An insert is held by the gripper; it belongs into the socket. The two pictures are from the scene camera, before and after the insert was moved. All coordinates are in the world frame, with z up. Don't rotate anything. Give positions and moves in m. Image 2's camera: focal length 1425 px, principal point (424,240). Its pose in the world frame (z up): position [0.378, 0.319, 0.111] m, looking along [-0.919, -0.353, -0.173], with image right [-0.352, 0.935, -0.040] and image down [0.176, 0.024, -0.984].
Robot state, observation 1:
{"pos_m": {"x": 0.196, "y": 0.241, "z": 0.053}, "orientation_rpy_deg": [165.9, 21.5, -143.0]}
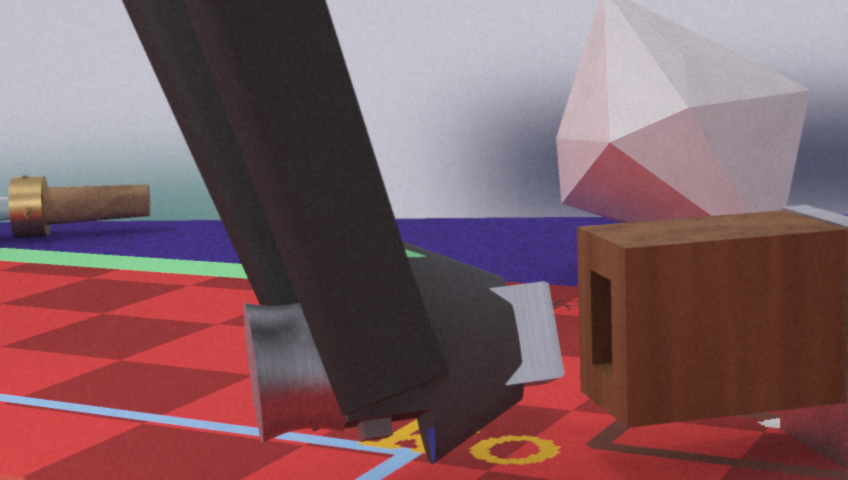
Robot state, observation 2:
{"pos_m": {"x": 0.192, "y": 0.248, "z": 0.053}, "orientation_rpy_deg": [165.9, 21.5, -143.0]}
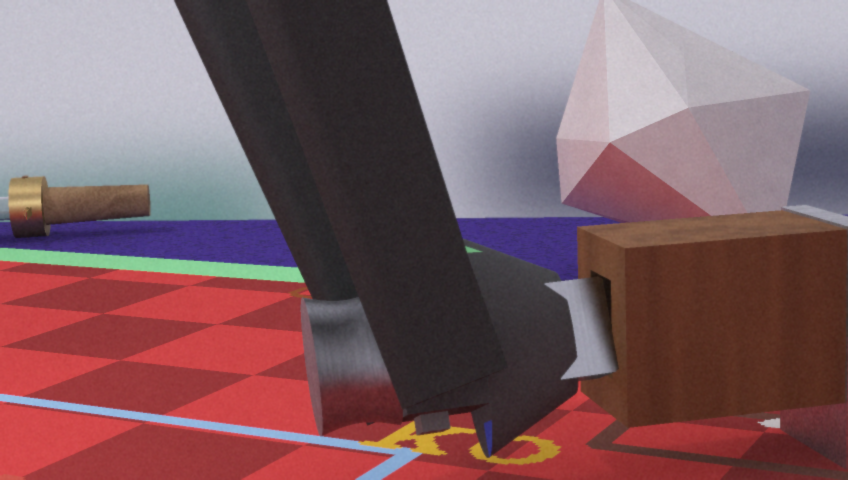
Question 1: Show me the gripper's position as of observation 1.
{"x": 0.196, "y": 0.241, "z": 0.053}
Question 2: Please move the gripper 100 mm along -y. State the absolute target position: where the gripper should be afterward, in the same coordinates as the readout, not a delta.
{"x": 0.192, "y": 0.148, "z": 0.053}
